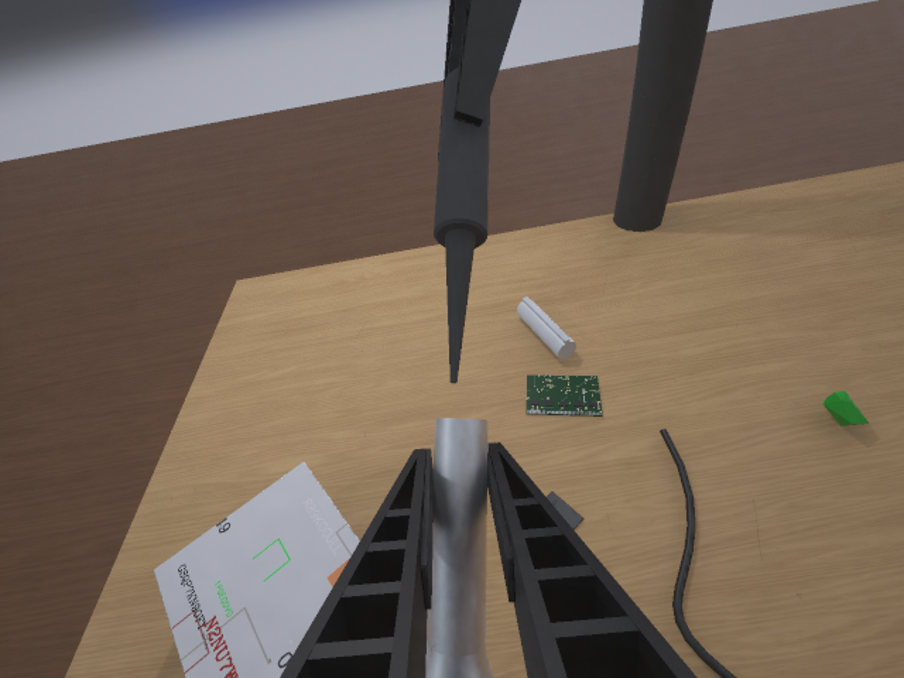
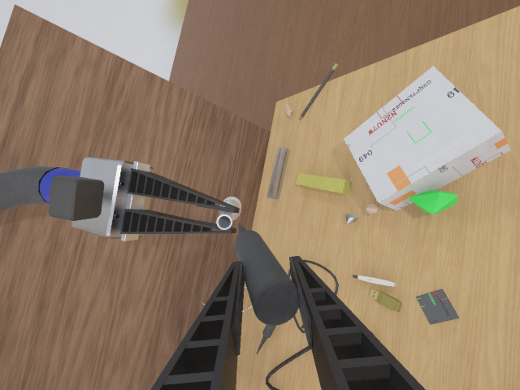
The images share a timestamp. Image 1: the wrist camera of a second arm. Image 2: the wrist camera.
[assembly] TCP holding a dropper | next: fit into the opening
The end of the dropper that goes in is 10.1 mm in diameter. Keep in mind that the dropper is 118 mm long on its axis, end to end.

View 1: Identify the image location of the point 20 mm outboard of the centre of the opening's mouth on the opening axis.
(463, 342)

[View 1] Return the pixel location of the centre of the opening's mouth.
(461, 419)

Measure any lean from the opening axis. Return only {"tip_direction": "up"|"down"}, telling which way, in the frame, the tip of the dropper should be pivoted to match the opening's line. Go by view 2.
{"tip_direction": "down"}

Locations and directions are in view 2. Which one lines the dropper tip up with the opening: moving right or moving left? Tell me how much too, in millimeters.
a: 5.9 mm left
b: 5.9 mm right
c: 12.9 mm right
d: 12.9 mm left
d

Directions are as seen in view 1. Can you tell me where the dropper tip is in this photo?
(453, 382)

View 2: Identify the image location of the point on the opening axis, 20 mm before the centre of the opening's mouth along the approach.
(222, 227)

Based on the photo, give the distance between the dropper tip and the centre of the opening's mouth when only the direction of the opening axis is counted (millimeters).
10.8 mm

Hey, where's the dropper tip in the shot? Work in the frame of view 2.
(239, 224)

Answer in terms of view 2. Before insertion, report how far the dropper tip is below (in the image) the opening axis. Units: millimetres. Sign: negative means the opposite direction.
-0.3

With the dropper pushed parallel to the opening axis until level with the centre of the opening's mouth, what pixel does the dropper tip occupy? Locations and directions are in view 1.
(452, 420)

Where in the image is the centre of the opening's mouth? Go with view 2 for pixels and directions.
(224, 222)

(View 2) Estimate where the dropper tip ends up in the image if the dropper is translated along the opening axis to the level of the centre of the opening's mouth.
(239, 221)

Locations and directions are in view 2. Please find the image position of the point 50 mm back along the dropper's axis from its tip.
(248, 243)

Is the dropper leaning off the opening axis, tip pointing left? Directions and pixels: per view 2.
yes

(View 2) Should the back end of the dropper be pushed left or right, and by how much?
Left, 9°

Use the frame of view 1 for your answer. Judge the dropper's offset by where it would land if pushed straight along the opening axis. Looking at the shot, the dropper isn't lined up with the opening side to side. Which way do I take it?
Right
